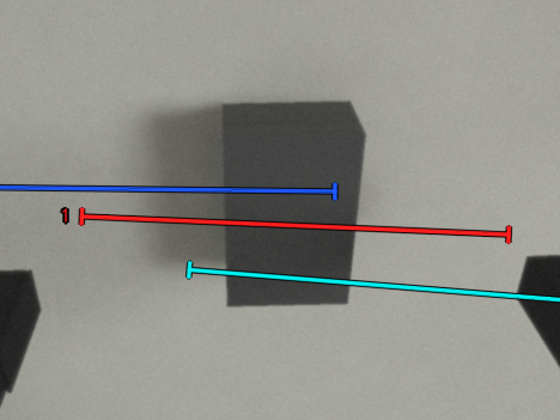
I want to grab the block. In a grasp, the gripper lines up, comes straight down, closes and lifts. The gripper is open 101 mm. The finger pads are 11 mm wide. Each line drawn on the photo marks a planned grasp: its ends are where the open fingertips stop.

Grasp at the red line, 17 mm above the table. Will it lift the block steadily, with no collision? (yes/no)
yes
